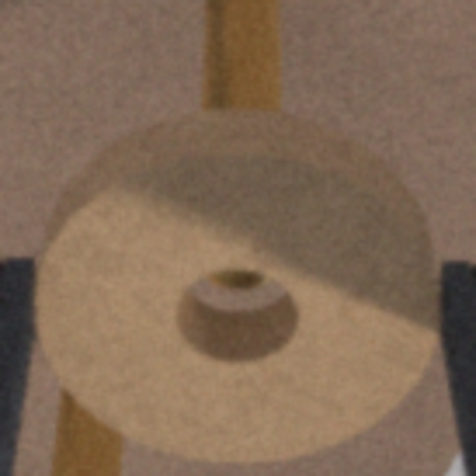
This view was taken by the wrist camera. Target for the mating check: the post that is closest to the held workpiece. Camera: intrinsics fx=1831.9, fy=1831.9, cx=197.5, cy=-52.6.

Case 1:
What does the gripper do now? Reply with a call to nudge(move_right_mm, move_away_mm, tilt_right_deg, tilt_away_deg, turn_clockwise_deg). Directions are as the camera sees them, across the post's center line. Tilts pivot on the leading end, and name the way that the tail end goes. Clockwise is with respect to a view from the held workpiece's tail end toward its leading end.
nudge(0.1, 0.0, 0, 0, 0)
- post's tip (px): [239, 265]
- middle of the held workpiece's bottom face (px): [237, 266]
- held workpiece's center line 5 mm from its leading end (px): [237, 315]
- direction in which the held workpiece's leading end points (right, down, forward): [0.03, -0.50, 0.86]
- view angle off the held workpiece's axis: 40 deg

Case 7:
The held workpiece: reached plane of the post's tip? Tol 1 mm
yes
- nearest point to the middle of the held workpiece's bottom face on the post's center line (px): [239, 266]
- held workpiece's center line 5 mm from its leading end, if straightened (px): [237, 315]
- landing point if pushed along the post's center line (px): [237, 264]
